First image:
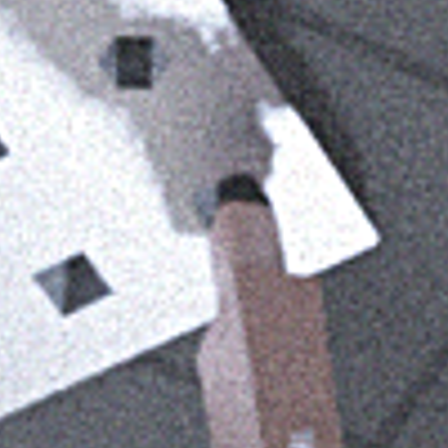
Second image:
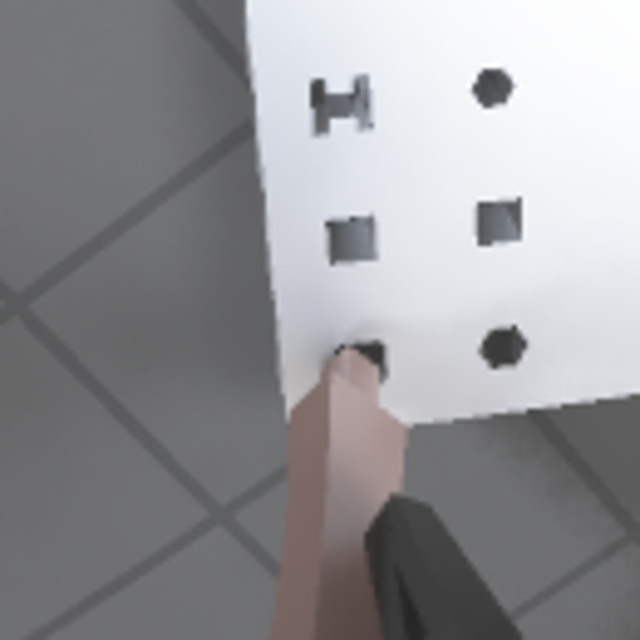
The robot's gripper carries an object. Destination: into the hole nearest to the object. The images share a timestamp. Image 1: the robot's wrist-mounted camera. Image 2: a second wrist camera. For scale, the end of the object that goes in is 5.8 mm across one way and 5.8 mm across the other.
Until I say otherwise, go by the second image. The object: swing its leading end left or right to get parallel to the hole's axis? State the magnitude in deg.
left, 8°

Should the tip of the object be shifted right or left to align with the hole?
right

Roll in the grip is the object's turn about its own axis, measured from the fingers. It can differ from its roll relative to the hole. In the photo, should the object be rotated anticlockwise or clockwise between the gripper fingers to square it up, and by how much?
It should be rotated 12° anticlockwise between the fingers.
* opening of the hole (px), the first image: (234, 207)
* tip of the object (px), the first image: (242, 222)
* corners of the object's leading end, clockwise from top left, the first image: (224, 199), (273, 206), (259, 244), (210, 237)
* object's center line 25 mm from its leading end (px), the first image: (275, 433)
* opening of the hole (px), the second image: (361, 365)
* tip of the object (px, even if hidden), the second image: (350, 368)
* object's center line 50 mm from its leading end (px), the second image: (337, 618)
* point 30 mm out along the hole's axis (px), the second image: (394, 498)
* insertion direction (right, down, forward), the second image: [-0.02, -0.30, 0.95]
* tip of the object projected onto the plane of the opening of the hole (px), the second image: (349, 366)
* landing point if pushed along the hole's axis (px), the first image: (241, 218)

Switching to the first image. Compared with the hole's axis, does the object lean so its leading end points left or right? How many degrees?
left, 3°

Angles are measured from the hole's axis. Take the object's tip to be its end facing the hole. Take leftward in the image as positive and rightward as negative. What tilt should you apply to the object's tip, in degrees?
-3°
